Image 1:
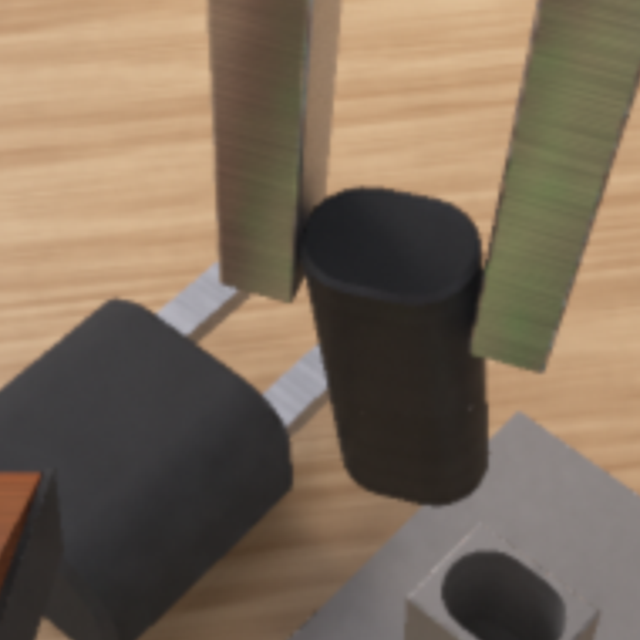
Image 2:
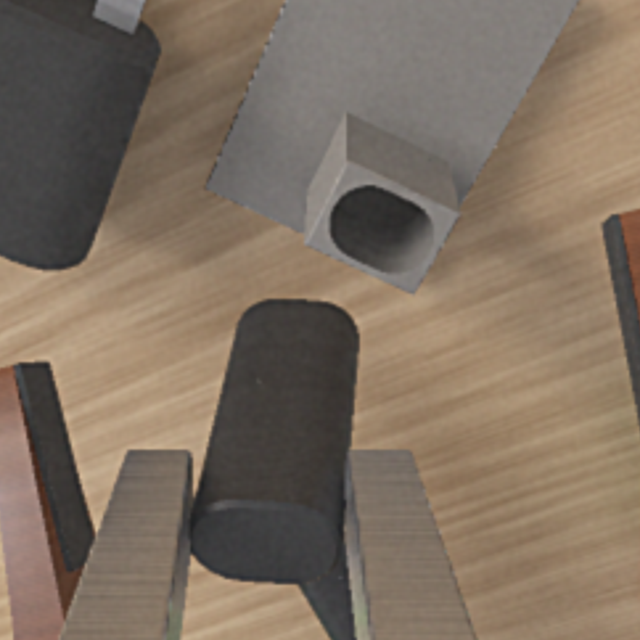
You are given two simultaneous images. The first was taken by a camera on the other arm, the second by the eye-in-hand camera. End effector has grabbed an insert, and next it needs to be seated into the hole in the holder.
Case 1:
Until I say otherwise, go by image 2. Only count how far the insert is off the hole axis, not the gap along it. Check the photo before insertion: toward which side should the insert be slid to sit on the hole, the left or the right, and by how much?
The right, 12 mm
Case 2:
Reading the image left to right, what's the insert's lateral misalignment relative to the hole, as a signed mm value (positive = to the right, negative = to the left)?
-12 mm
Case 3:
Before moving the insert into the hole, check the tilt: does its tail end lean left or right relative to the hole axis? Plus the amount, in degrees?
Left, 3°
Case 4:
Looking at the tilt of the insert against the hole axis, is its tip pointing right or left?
Right
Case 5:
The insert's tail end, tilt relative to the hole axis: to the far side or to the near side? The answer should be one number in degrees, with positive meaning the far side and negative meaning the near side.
6
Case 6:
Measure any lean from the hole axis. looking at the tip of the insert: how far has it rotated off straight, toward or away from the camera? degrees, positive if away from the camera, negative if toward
-6°
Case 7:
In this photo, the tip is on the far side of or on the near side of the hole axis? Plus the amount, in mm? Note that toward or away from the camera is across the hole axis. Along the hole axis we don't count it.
Far side, 2 mm
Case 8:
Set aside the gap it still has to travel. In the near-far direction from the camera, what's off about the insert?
It's too far from the camera.
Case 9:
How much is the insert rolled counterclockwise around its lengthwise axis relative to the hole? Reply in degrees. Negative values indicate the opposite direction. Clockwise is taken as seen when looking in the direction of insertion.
25
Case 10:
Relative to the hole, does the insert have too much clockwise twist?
No.
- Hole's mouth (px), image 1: (503, 603)
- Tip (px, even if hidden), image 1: (415, 455)
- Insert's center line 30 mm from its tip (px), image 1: (396, 303)
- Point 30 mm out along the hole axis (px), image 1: (523, 473)
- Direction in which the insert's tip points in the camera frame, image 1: [0.07, 0.52, 0.85]
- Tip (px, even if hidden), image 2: (297, 335)
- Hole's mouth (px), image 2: (381, 230)
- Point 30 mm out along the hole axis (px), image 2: (388, 317)
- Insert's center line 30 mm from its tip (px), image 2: (273, 485)
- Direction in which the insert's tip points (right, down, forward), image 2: [0.10, -0.66, 0.75]
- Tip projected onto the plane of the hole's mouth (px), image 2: (304, 243)
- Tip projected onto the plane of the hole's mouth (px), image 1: (408, 594)
